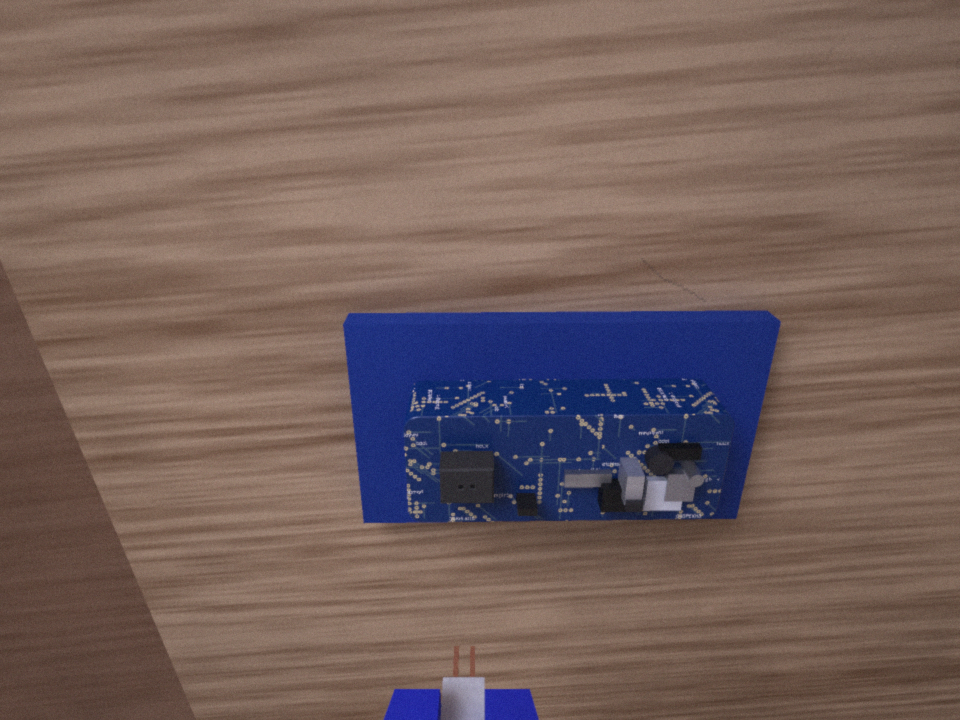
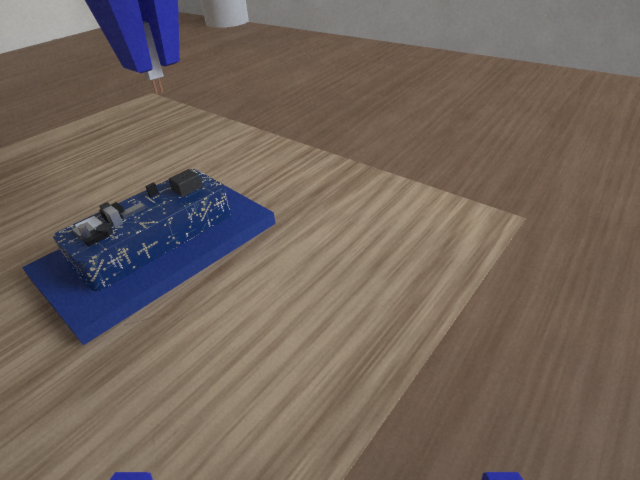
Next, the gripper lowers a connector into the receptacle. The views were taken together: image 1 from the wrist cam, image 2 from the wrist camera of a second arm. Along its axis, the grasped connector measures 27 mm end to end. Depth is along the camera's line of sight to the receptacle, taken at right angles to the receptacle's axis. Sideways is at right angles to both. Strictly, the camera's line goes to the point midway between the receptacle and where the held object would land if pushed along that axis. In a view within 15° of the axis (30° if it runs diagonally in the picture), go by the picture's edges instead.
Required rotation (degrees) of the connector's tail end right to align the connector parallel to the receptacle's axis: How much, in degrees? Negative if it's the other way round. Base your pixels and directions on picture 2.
0
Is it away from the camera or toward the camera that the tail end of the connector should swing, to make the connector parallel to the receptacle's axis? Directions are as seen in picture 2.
Toward
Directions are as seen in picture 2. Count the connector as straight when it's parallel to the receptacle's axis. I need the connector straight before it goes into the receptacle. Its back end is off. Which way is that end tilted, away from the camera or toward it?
Away from the camera.
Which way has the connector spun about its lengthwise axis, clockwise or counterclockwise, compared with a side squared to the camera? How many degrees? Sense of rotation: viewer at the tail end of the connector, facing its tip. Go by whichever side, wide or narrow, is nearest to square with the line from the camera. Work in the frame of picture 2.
Can't tell exactly from this view: somewhere between 5° counterclockwise and 62° counterclockwise. I'd look again from closer, or from another side.
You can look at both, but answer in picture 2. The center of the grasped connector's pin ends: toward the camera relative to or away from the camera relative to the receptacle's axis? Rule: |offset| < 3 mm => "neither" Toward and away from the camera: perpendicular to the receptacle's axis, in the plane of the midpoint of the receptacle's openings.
neither
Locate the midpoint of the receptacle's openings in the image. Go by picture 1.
[467, 487]
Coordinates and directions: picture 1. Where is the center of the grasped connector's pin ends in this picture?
[464, 647]
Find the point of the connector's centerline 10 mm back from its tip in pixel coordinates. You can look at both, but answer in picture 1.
[463, 708]
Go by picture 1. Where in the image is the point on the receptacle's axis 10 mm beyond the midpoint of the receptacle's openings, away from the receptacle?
[467, 517]
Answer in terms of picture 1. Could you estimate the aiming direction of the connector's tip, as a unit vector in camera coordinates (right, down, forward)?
[0.00, -0.46, 0.89]
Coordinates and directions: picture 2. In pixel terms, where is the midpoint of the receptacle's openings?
[183, 176]
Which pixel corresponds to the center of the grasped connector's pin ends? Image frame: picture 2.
[159, 92]
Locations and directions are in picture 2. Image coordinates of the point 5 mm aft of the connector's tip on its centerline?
[155, 80]
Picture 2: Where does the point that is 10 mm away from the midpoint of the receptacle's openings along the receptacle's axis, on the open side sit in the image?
[178, 157]
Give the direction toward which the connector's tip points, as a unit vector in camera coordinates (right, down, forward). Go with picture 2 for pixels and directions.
[0.06, 0.80, 0.60]
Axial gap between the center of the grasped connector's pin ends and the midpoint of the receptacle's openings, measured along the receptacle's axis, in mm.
40.4 mm
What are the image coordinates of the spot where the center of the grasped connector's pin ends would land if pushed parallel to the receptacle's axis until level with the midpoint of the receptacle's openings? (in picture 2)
[183, 175]
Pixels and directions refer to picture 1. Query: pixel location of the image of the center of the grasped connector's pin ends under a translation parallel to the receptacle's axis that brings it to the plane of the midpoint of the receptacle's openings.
[465, 489]
